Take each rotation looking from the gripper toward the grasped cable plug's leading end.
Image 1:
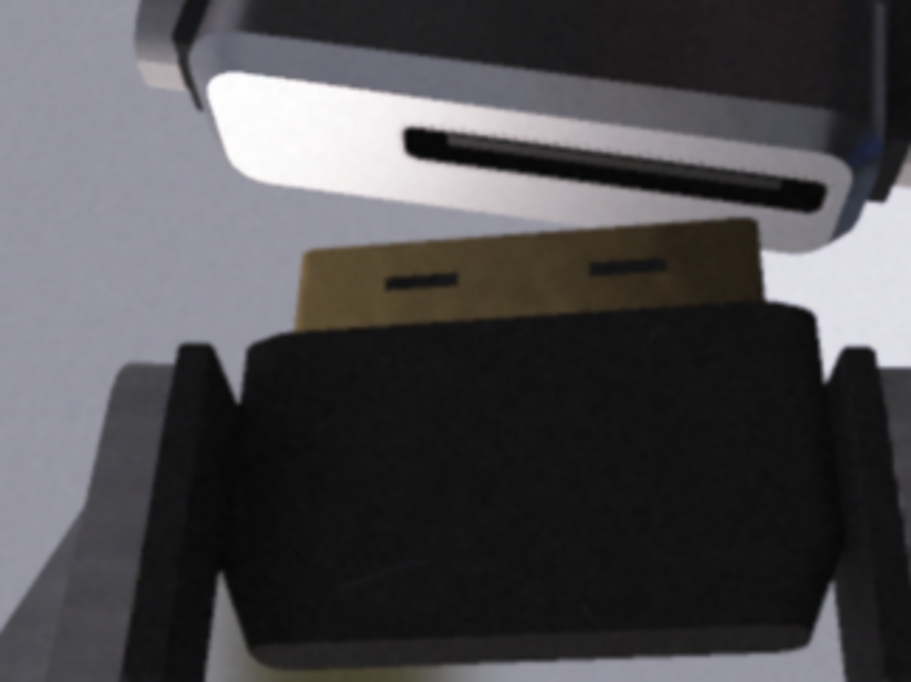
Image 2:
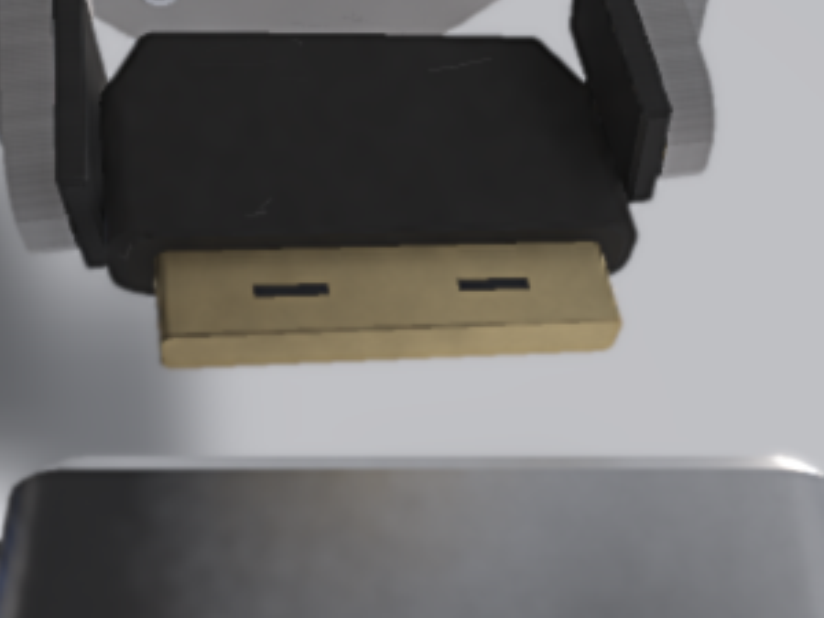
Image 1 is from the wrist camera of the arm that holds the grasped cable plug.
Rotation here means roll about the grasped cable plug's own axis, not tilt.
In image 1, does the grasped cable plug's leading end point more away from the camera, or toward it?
away
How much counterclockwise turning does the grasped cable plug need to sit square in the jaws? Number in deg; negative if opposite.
-8
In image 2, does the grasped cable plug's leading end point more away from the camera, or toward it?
toward
